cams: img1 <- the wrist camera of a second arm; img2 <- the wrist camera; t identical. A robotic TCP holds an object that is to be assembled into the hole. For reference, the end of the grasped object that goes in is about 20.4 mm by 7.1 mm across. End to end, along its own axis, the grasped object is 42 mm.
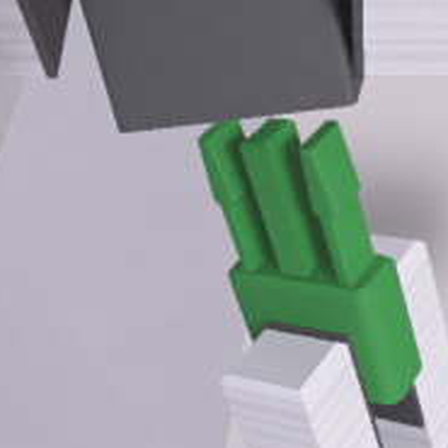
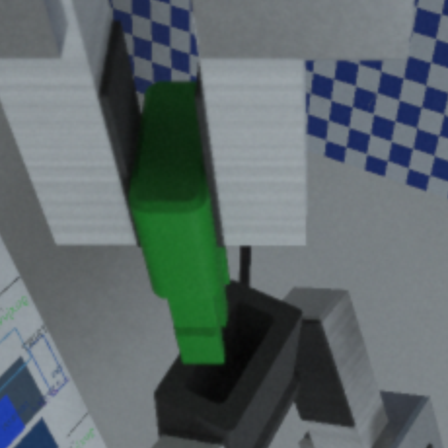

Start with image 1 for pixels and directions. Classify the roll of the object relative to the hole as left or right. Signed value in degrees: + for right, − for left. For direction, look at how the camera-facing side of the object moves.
-24
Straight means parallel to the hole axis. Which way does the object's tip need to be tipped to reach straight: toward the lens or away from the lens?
Away from the lens, by 4°.
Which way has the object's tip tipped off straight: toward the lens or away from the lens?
Toward the lens, by 4°.
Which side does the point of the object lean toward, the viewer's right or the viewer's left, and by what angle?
The viewer's left, 4°
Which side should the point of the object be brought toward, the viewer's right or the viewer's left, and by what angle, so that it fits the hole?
The viewer's right, 4°
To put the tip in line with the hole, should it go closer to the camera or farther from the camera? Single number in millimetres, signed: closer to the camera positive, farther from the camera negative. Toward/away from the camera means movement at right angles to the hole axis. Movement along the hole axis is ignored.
4.7
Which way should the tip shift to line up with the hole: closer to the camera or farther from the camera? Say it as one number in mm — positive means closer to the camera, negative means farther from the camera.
4.7
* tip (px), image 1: x=266, y=130
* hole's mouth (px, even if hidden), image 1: x=247, y=94
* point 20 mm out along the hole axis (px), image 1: x=281, y=235
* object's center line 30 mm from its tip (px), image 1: x=323, y=310
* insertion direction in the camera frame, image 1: [-0.17, -0.87, -0.46]
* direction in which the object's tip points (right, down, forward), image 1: [-0.22, -0.82, -0.53]
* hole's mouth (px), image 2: x=230, y=351
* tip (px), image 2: x=206, y=317
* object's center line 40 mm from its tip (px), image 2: x=175, y=150
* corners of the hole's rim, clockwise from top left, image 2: x=238, y=300, x=276, y=317, x=222, y=406, x=181, y=387
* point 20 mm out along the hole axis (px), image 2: x=233, y=284
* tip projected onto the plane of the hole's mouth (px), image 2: x=206, y=340
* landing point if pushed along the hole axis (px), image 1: x=254, y=79
